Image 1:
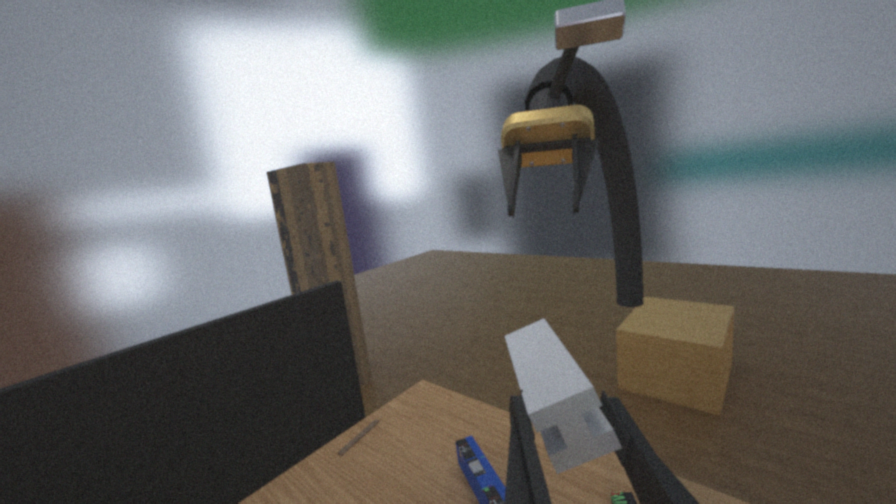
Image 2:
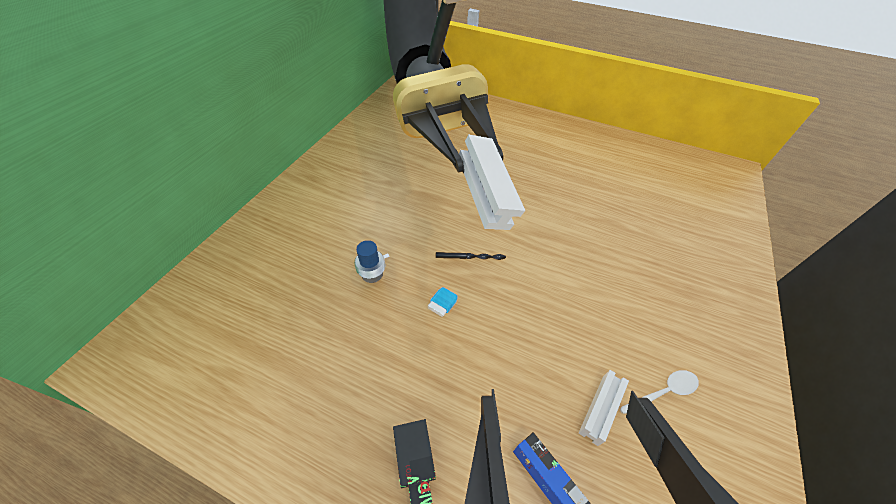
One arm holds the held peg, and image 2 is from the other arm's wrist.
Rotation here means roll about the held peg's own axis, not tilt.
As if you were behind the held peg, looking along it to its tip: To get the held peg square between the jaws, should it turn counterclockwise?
no

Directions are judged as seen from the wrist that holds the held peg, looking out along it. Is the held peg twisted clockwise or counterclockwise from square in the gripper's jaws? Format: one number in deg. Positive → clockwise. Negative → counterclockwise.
-26
